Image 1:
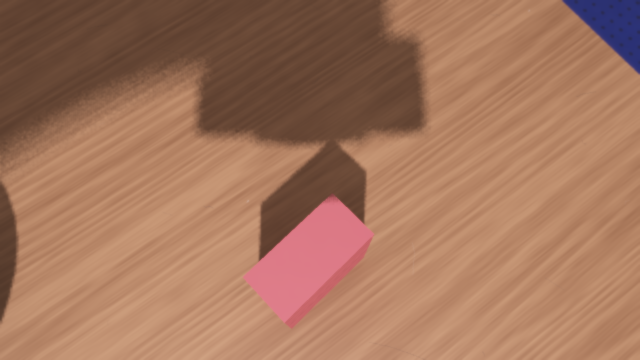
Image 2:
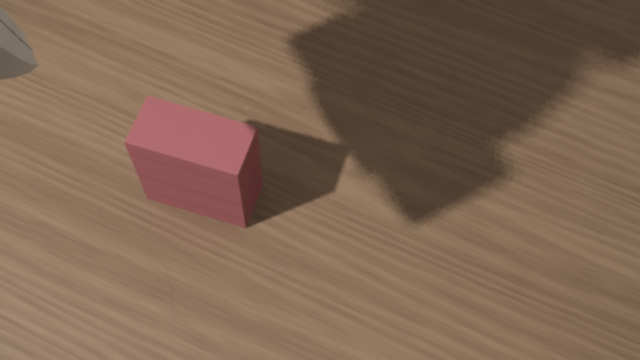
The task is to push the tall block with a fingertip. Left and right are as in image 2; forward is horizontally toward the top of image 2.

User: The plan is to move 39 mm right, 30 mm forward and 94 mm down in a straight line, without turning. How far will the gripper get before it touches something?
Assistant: About 101 mm
